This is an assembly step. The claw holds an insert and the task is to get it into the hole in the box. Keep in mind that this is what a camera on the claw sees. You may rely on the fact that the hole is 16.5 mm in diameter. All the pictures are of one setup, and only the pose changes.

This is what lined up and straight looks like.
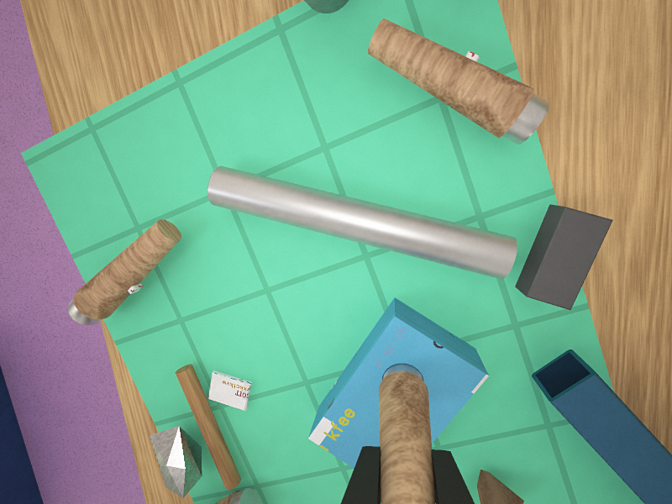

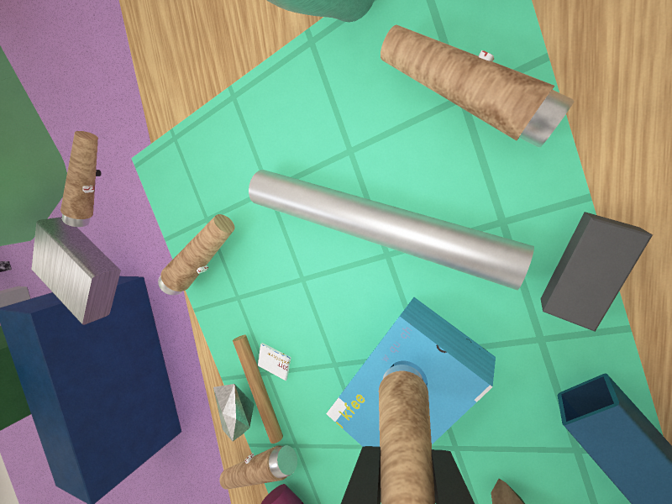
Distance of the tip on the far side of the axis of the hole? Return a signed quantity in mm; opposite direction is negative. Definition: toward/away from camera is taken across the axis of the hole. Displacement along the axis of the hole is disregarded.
-2.5
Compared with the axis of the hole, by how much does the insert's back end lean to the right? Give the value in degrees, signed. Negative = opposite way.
15
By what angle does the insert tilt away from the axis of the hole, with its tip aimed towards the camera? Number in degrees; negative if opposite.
-9
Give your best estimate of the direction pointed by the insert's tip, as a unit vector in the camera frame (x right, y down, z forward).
[0.16, -0.20, 0.97]

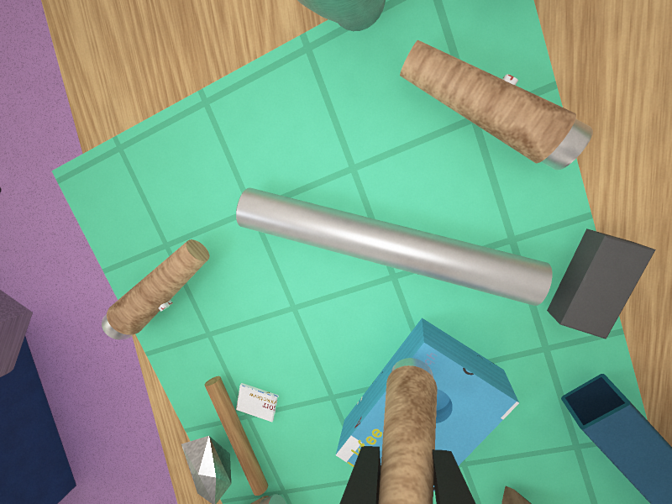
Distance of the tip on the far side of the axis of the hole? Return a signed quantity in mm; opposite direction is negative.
-14.0
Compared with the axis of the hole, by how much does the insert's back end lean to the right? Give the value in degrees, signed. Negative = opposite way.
-2
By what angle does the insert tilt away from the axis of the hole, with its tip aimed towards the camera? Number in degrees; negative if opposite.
2
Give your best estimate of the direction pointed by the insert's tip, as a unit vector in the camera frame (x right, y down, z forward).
[0.23, -0.28, 0.93]

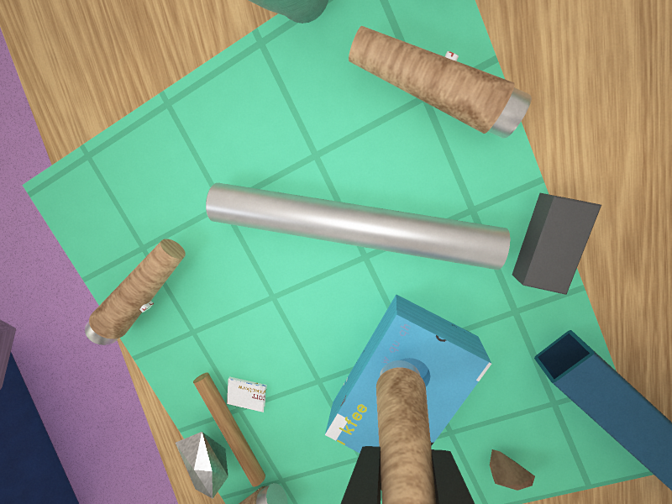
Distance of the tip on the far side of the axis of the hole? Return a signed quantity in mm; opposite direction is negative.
-3.6
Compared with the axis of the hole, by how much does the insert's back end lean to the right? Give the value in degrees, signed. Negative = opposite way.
1
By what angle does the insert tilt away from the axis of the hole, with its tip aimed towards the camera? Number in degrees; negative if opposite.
0
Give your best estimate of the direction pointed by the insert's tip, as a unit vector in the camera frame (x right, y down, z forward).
[0.13, -0.25, 0.96]

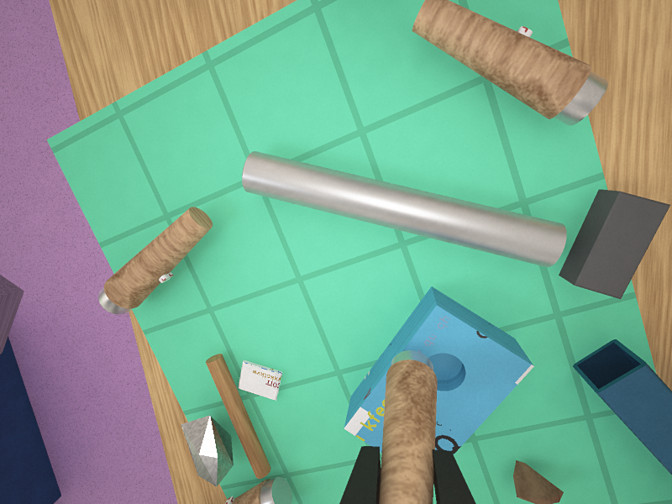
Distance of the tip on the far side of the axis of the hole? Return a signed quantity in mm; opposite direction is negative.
-4.3
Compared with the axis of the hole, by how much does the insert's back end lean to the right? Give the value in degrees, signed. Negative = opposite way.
-5
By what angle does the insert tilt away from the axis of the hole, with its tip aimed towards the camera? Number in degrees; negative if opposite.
9
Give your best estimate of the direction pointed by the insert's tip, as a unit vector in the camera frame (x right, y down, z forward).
[0.23, -0.37, 0.90]

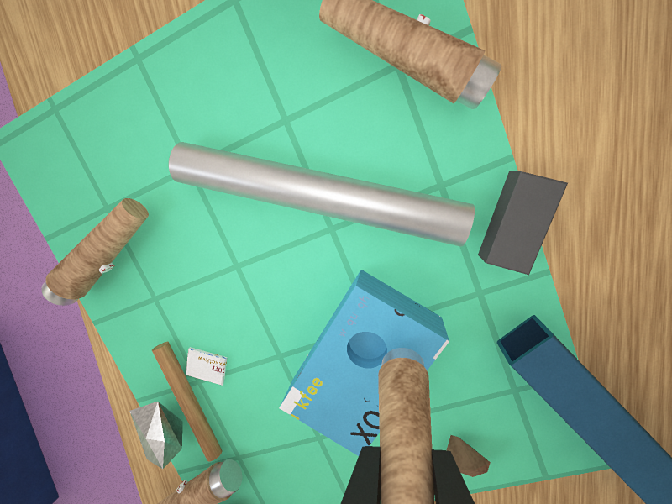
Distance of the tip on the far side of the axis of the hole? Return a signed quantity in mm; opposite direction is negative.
2.1
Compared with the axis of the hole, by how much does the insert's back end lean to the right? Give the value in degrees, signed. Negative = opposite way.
1
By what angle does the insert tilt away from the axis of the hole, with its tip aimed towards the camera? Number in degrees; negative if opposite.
10
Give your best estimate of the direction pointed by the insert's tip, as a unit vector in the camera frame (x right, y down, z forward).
[0.15, -0.40, 0.90]
